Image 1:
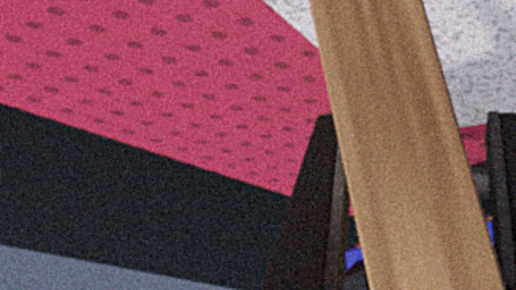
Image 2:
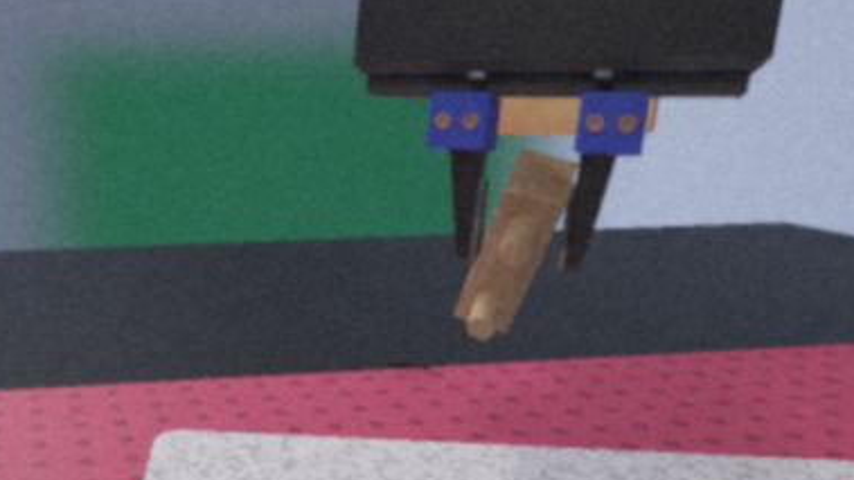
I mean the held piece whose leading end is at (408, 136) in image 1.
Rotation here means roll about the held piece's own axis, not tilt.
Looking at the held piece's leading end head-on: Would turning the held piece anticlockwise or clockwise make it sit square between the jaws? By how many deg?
Anticlockwise, 15.9°

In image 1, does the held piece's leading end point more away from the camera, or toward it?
Away

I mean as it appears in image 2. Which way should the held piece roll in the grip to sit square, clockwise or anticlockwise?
Anticlockwise

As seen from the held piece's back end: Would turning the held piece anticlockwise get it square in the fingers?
No

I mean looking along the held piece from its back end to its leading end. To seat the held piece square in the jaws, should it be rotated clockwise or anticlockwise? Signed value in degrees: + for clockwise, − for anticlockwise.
+15.9
